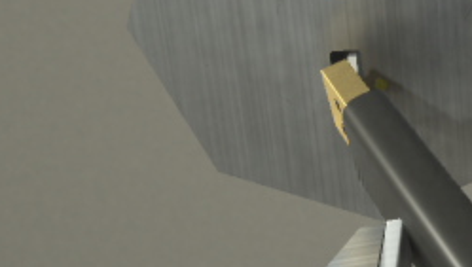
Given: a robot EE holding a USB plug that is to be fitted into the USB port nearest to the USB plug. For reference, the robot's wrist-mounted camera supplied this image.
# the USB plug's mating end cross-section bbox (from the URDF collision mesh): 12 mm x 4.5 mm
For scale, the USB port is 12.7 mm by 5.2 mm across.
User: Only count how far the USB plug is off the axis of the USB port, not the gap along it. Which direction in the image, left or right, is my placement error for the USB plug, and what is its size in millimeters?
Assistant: Left, 0.9 mm
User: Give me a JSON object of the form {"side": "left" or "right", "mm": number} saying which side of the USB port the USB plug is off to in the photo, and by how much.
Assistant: {"side": "left", "mm": 0.9}
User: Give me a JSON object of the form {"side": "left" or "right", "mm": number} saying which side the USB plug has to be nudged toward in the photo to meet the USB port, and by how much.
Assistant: {"side": "right", "mm": 0.9}
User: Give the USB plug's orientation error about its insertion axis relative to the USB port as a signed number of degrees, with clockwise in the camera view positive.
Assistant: -7°
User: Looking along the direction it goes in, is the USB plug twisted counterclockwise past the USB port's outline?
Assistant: Yes.
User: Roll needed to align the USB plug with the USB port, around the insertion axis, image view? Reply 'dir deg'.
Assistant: cw 7
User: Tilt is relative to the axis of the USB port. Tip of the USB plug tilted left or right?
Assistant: Left
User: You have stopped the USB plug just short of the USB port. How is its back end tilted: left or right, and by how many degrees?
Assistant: Right, 33°
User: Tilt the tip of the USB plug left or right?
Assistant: Right
